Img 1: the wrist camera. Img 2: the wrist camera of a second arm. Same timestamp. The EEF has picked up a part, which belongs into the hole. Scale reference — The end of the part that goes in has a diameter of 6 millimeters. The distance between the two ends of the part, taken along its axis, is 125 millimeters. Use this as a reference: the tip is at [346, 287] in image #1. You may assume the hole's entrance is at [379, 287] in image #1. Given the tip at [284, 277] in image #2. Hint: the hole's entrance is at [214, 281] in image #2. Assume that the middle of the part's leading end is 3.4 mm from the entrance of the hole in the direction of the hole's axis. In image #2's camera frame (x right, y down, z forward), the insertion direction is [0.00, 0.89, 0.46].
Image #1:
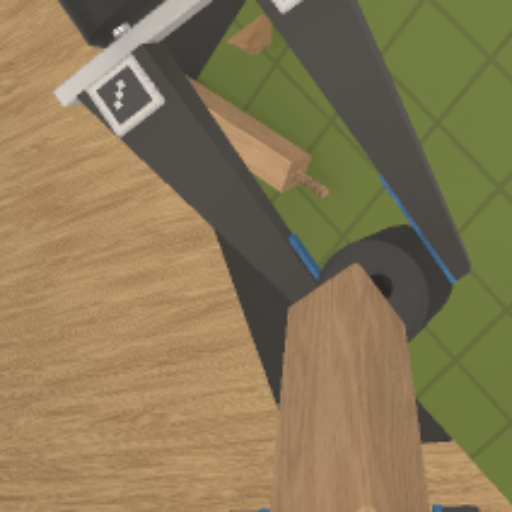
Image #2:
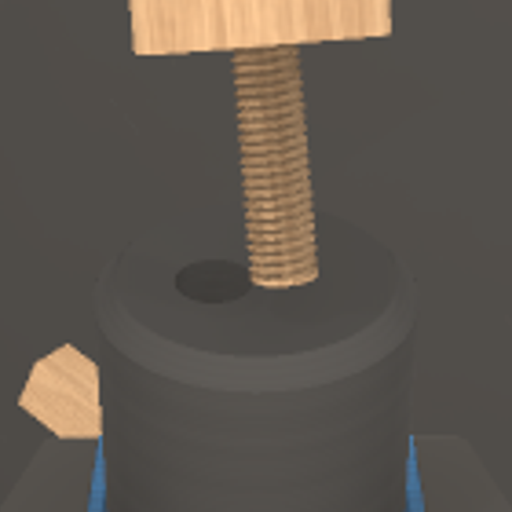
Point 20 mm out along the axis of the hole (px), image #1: [361, 299]
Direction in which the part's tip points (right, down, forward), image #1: [-0.01, -0.36, 0.93]
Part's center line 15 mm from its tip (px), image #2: [270, 107]
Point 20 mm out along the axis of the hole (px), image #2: [211, 81]
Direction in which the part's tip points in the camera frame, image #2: [0.09, 0.98, 0.17]
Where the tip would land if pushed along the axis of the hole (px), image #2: [284, 310]
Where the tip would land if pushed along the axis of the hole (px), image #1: [349, 285]
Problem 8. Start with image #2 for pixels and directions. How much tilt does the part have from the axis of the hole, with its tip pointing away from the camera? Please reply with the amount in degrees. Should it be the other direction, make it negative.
-18
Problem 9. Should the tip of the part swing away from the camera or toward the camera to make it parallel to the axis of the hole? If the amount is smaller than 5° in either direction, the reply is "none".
Away
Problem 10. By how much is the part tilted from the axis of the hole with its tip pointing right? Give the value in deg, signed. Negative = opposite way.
+5
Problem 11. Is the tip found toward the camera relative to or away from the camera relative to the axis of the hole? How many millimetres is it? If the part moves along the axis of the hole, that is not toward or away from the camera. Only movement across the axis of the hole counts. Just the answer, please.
Toward, 4.6 mm
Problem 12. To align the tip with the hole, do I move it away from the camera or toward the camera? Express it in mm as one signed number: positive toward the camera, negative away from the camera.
-4.6
